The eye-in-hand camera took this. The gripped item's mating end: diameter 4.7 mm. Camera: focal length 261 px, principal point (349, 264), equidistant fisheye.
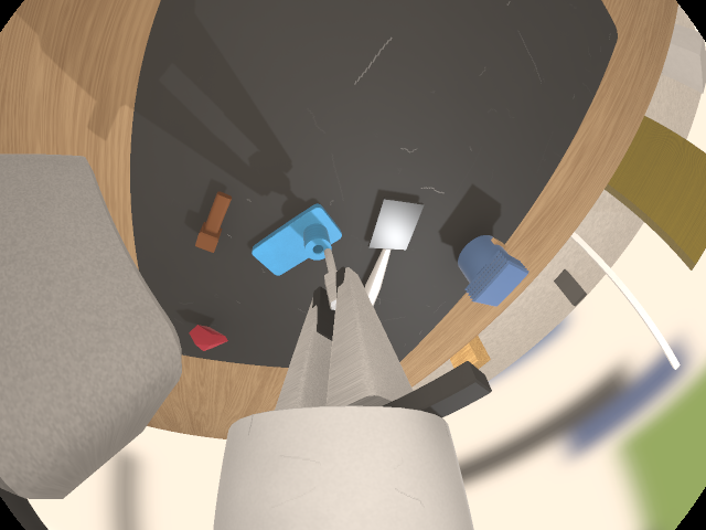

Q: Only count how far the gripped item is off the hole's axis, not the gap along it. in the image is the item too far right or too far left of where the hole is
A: too far right
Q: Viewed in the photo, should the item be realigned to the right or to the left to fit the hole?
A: Left
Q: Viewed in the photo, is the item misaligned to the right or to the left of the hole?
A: Right
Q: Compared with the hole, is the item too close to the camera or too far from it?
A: Too far
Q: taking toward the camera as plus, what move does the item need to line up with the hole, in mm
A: +2.6 mm
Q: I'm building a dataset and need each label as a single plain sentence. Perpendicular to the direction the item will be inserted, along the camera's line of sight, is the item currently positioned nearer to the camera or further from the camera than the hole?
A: It is positioned further from the camera.
